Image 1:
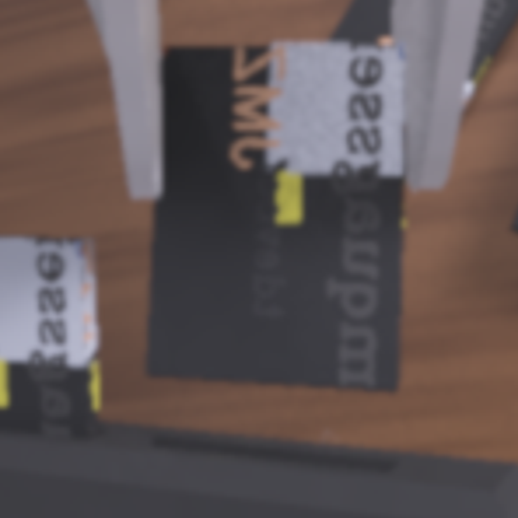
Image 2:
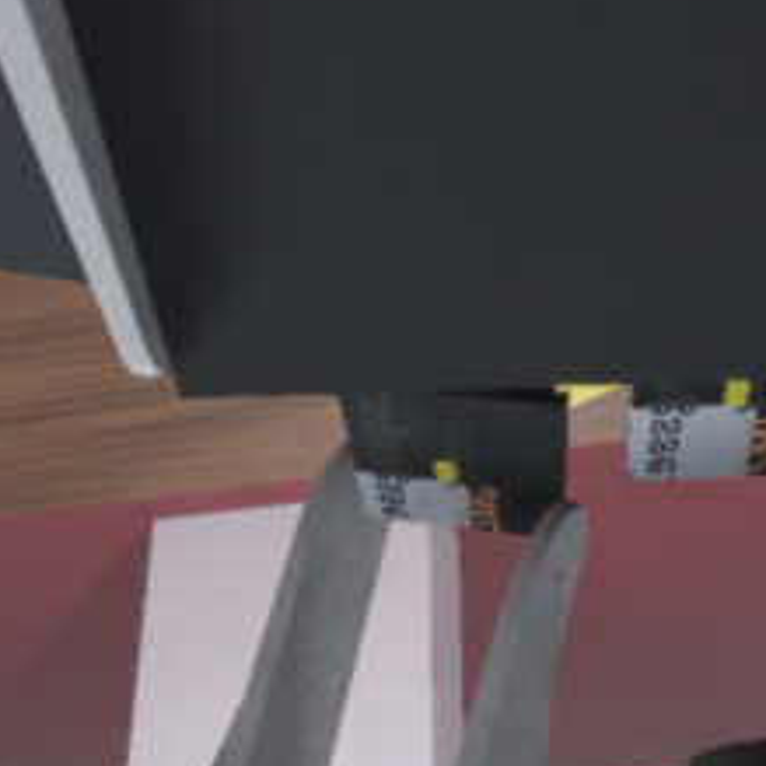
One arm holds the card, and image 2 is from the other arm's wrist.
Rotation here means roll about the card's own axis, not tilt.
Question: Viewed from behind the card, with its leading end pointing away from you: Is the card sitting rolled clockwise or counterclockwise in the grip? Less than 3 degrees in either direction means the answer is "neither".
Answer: clockwise
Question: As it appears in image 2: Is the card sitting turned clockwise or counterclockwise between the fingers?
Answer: counterclockwise
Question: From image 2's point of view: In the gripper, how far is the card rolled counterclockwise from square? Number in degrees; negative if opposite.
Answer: 16.1
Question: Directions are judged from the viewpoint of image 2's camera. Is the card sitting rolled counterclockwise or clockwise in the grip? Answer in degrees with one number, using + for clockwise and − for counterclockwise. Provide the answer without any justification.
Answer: -16.1
